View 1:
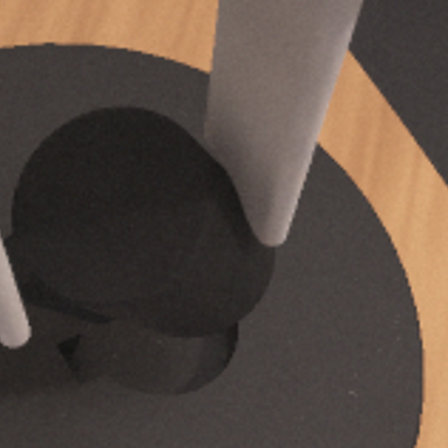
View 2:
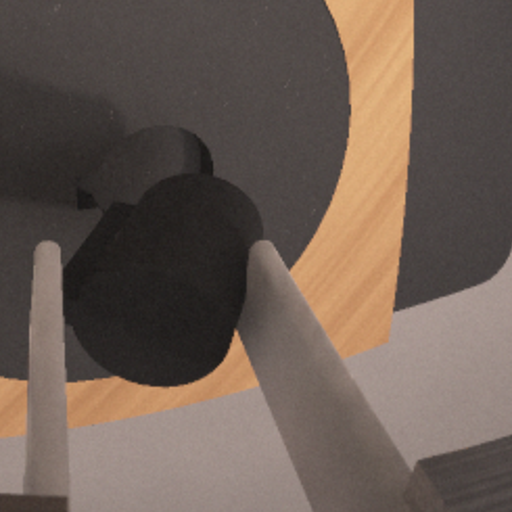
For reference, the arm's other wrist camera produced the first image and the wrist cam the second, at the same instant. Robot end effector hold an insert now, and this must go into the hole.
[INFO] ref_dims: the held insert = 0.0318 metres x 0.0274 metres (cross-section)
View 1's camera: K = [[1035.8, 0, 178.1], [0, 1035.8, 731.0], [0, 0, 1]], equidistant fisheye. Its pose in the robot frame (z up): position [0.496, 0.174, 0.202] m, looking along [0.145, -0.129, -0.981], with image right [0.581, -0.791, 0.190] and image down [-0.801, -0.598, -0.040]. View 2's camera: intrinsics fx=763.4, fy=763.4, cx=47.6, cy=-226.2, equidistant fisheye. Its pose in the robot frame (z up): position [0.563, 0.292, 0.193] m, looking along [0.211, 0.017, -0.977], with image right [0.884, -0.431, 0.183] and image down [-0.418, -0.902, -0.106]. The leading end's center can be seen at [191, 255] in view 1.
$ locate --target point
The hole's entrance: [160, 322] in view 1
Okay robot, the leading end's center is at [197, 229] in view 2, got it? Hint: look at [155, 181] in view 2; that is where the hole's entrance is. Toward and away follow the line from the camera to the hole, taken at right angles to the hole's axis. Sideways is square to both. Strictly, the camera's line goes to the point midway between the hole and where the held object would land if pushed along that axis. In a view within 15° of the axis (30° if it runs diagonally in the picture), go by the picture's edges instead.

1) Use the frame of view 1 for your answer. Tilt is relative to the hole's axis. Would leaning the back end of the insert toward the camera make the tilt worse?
Yes
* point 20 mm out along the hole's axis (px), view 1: [181, 272]
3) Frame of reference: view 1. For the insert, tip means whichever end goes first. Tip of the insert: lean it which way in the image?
Left
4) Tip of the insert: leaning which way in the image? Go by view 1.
Right
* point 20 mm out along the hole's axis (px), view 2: [185, 216]
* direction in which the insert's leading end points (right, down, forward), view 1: [0.30, -0.25, 0.92]
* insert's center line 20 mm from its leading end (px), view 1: [150, 230]
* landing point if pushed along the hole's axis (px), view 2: [157, 181]
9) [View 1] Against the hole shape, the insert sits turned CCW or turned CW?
CW
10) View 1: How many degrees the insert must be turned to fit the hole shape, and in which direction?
6° counterclockwise
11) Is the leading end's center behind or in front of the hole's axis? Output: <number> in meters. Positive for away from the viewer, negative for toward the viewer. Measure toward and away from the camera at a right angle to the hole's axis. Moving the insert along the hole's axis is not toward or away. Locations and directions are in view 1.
0.0002
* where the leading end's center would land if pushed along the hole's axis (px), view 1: [162, 321]
